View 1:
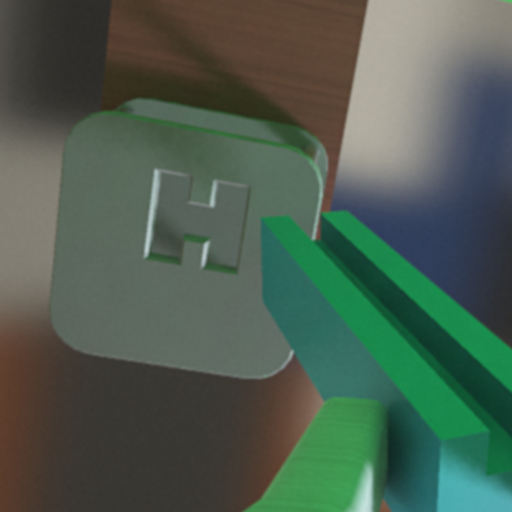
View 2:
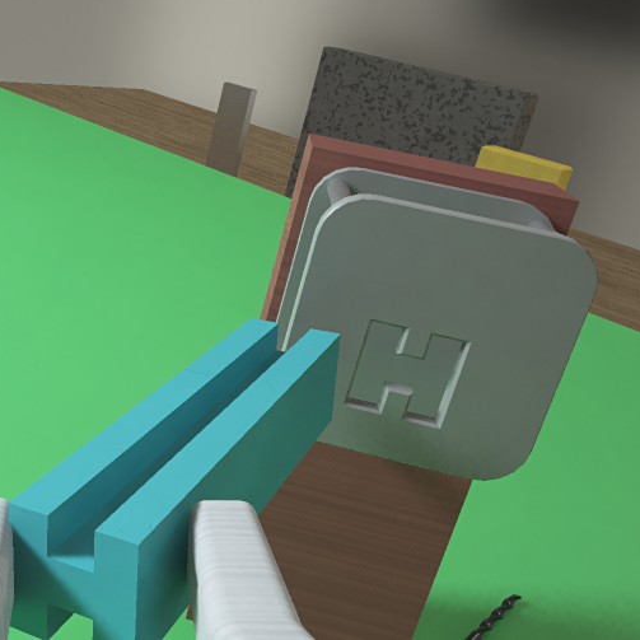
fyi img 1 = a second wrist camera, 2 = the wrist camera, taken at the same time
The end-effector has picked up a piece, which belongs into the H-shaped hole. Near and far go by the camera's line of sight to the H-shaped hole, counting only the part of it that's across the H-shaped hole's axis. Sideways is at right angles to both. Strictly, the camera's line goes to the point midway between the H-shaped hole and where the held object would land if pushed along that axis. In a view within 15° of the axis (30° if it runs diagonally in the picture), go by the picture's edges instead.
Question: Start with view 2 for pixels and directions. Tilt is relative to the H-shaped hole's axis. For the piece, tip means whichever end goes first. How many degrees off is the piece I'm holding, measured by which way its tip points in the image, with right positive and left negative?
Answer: 18°
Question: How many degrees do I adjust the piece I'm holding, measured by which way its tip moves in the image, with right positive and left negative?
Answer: -18°
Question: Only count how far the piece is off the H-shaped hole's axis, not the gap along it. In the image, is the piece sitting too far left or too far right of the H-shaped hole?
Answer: Left
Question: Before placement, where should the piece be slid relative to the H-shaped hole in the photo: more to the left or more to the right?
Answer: It should be slid more to the right.
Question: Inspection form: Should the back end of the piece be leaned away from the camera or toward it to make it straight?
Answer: The back end should be leaned 8° away from the camera.
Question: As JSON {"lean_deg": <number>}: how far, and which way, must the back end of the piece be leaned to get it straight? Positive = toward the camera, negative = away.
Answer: {"lean_deg": -8}
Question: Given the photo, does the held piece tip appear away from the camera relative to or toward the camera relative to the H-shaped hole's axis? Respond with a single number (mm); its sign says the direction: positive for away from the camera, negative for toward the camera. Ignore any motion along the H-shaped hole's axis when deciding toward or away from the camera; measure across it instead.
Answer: -11
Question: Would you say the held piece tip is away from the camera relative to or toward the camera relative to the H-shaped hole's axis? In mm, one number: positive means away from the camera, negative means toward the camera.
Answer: -11
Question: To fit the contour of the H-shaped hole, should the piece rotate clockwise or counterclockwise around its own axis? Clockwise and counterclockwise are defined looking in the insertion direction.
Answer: clockwise
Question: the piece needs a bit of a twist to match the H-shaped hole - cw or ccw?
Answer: cw
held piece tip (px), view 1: (304, 255)
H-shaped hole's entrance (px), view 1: (197, 222)
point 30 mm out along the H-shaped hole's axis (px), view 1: (167, 259)
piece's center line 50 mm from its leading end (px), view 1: (381, 345)
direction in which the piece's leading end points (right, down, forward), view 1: [-0.40, -0.30, 0.87]
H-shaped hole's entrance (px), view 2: (405, 374)
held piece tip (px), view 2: (291, 368)
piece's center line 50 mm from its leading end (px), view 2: (202, 456)
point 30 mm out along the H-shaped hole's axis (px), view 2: (426, 435)
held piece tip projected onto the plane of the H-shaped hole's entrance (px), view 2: (290, 348)
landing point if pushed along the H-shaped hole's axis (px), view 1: (308, 241)
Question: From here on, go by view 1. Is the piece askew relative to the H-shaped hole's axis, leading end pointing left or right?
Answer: left
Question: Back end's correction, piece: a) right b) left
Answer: b
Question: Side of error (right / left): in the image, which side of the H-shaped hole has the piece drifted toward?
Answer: Right
